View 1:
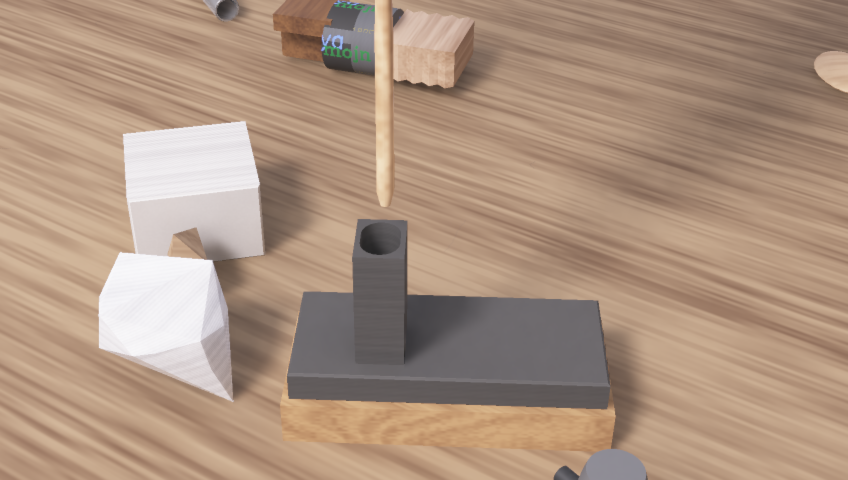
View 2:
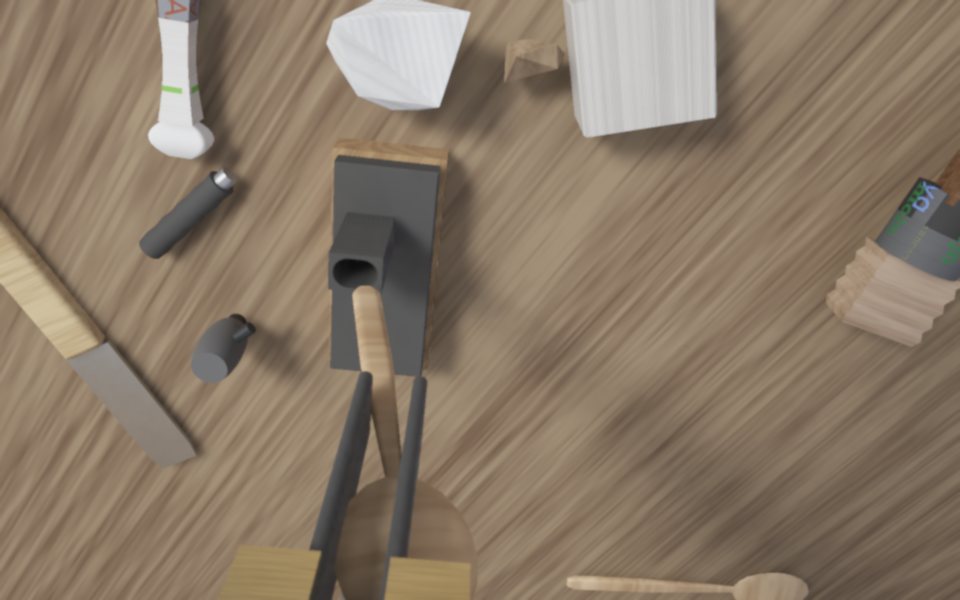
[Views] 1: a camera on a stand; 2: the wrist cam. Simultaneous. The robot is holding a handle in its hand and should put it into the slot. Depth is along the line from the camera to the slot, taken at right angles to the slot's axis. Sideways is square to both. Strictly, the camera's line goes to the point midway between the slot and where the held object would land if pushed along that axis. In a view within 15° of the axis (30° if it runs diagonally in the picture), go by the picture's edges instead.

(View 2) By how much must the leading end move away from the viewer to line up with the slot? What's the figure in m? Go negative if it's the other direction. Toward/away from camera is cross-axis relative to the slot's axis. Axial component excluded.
0.000
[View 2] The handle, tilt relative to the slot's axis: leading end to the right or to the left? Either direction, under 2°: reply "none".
Left
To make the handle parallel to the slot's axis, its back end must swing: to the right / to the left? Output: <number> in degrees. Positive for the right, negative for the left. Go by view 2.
-11
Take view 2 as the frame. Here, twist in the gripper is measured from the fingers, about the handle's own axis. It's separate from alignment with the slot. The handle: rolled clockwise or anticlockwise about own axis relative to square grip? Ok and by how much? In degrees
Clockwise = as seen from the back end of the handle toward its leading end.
0°
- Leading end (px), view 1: x=385, y=203
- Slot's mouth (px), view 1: x=380, y=238
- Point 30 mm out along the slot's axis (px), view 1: x=379, y=143
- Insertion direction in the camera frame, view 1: [-0.01, 0.82, 0.58]
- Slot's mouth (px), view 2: x=355, y=273
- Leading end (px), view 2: x=365, y=289
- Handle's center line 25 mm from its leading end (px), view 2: x=371, y=327
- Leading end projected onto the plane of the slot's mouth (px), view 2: x=369, y=278
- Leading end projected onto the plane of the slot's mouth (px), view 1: x=386, y=228
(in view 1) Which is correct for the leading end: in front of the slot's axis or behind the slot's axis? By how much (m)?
0.005 m behind
